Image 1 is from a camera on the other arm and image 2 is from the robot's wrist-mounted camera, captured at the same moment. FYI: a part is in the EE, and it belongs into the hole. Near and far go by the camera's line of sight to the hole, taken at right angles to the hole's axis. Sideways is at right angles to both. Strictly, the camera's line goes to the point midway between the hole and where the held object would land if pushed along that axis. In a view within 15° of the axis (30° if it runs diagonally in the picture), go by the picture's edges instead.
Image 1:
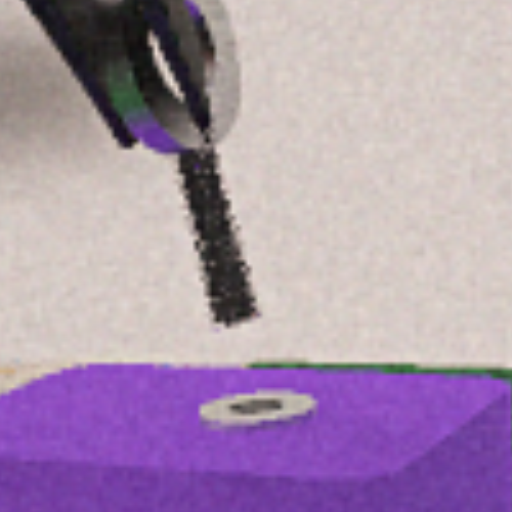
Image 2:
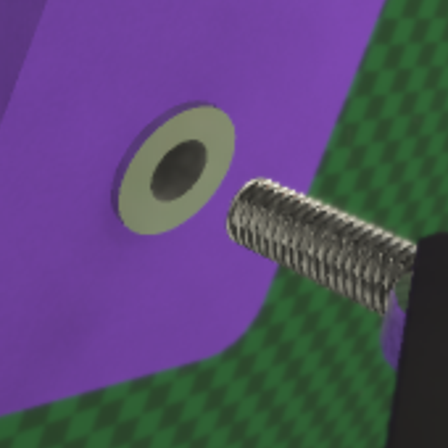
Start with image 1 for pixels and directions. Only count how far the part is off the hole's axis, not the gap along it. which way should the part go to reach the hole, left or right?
right

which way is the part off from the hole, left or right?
left

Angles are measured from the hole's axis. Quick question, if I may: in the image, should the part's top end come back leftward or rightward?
It should come back 10° rightward.

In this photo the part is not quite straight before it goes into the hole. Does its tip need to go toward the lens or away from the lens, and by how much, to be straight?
Away from the lens, 4°

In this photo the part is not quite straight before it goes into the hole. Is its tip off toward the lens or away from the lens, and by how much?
Toward the lens, 4°
